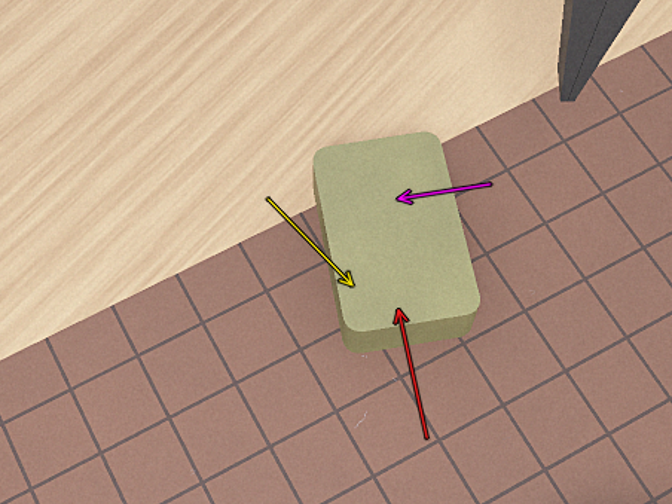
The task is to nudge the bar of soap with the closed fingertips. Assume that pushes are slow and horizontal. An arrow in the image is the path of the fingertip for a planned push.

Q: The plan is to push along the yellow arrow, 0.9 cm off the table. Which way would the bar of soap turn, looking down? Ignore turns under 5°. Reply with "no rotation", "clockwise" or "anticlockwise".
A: anticlockwise
